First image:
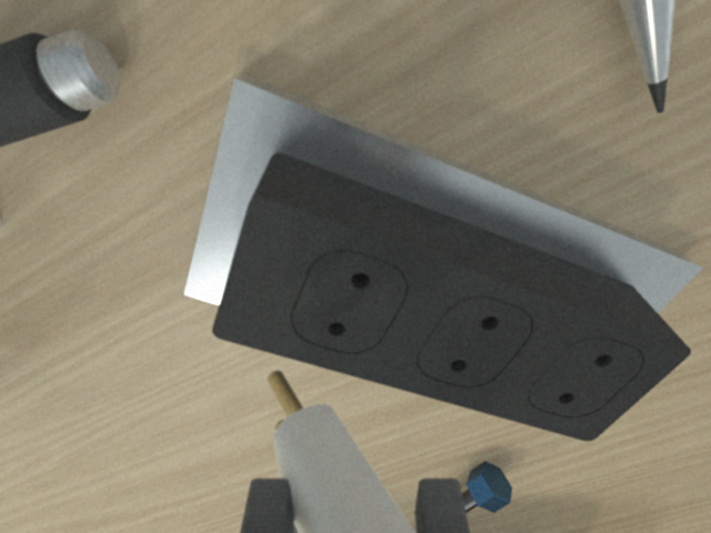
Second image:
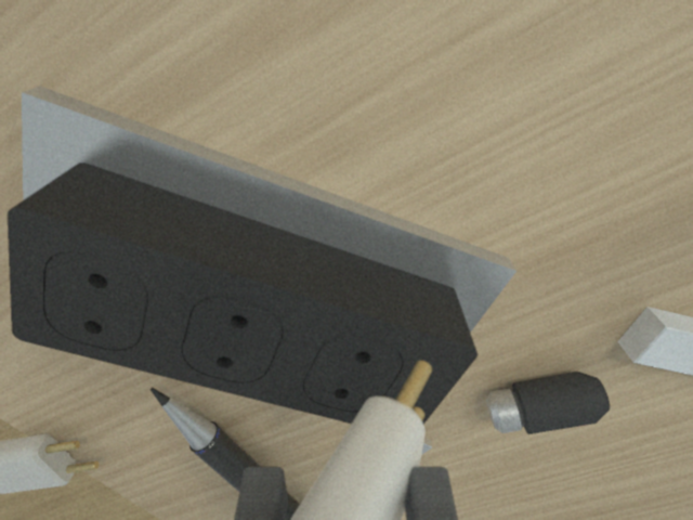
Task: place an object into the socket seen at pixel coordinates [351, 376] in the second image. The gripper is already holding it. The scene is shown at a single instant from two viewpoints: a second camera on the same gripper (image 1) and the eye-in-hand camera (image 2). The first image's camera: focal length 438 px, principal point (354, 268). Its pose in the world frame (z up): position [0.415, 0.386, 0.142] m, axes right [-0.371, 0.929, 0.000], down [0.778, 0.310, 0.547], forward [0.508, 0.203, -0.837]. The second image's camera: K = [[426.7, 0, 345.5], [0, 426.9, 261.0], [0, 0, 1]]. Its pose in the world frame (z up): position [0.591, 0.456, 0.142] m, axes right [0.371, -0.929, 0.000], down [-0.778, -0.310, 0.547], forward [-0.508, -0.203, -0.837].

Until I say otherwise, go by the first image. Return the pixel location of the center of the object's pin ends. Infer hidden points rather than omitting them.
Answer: (278, 400)
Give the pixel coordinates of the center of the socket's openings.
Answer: (347, 306)
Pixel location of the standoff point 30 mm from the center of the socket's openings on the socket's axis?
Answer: (346, 386)
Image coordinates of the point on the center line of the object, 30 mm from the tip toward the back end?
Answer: (328, 493)
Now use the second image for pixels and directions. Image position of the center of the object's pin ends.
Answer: (421, 389)
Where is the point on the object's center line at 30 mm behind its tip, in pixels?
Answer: (372, 483)
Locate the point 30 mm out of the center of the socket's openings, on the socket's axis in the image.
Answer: (353, 459)
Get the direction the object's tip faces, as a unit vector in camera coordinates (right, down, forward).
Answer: [0.50, -0.49, 0.71]
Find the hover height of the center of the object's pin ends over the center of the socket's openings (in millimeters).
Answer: 20 mm
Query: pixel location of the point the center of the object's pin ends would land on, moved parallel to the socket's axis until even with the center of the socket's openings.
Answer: (411, 339)
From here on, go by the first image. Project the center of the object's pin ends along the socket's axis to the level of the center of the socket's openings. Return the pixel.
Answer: (287, 349)
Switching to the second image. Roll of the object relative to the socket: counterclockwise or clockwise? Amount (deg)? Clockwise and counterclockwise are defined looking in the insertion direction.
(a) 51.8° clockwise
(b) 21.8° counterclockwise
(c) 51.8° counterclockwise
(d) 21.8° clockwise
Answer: b
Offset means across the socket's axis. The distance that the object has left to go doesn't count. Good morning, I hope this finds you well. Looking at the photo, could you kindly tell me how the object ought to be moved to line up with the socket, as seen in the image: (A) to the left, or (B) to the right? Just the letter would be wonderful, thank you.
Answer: A
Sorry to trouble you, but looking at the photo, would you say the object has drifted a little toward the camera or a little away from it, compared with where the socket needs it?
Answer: toward
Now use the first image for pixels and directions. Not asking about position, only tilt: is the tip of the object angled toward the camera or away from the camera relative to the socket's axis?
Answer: away
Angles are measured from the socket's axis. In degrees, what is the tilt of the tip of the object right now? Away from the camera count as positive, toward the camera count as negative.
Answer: +5.6°
